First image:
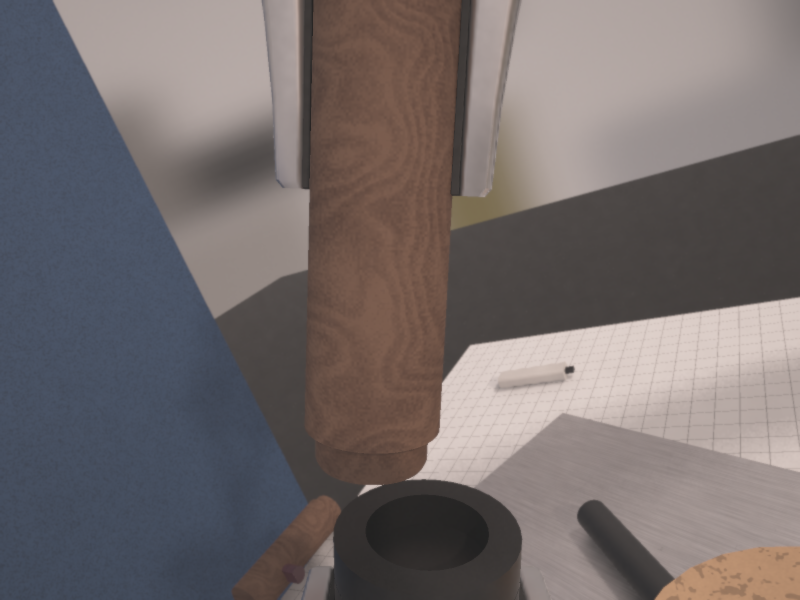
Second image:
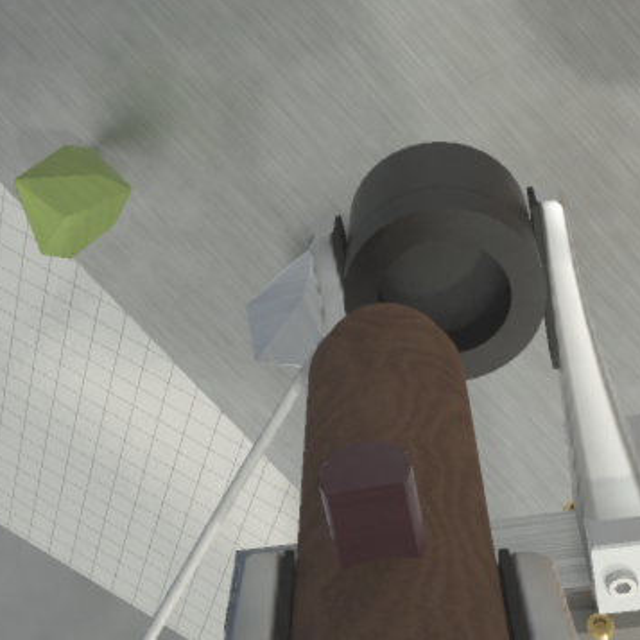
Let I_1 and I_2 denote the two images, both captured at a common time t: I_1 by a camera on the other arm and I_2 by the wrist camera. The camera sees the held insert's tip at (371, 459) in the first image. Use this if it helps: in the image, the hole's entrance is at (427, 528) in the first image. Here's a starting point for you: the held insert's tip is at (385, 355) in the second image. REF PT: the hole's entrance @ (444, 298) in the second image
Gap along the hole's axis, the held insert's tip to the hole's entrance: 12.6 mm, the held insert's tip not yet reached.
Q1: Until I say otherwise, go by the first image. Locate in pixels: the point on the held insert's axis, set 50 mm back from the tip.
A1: (383, 136)

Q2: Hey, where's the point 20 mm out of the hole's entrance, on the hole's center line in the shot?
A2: (428, 416)

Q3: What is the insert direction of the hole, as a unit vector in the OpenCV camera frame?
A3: [0.00, 0.97, 0.23]

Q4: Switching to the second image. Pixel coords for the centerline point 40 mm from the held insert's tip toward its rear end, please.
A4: (395, 563)

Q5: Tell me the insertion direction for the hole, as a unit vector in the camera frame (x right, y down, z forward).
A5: [0.03, -0.37, 0.93]

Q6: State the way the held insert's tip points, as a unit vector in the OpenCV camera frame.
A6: [0.00, -0.32, 0.95]

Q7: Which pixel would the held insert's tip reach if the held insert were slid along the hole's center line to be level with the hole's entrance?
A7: (385, 306)

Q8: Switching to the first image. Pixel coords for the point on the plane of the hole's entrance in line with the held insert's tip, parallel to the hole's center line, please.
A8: (372, 528)

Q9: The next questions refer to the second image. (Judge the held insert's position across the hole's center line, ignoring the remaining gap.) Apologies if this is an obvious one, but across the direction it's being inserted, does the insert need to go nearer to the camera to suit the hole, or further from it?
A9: nearer

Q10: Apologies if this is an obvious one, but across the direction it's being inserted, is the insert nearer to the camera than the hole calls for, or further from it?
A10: further

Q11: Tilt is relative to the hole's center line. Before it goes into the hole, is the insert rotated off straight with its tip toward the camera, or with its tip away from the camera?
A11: It's rotated with its tip away from the camera.

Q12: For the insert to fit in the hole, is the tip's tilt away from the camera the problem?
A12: Yes

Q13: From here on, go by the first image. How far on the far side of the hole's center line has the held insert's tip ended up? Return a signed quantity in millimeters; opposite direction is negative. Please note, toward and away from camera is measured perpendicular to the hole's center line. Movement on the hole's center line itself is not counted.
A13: 0.1
